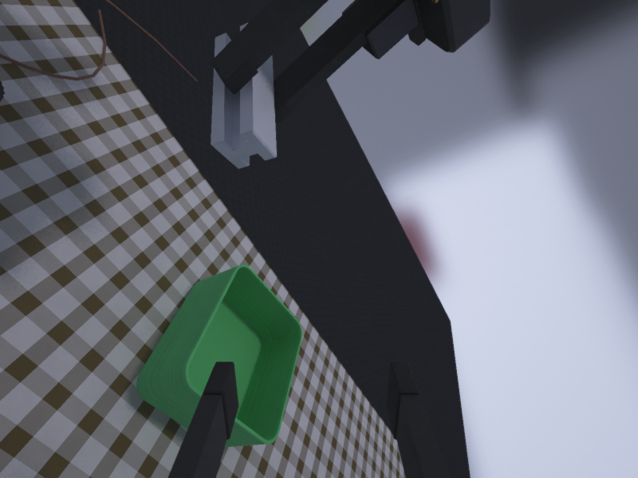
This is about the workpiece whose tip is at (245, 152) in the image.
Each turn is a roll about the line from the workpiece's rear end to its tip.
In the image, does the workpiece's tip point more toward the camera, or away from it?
toward

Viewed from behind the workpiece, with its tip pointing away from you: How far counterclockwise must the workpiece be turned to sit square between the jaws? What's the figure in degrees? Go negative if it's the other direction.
-6

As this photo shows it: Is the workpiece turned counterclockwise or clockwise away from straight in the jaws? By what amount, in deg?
clockwise, 6°

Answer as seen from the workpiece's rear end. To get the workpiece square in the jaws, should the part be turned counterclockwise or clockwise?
clockwise
